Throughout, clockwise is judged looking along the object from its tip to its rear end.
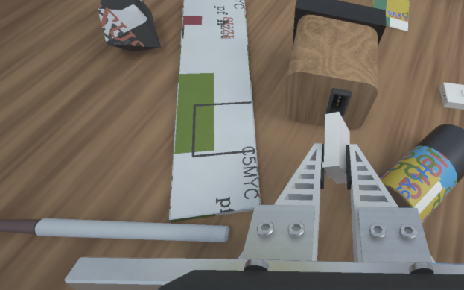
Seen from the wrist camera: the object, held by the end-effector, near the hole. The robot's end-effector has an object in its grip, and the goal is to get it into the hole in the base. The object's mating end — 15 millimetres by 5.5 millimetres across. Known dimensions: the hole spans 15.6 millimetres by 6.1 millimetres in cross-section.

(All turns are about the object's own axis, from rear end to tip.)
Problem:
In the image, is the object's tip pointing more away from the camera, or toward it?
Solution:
Away
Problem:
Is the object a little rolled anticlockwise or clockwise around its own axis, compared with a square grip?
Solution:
Clockwise
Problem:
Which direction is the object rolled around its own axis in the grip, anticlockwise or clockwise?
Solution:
Clockwise
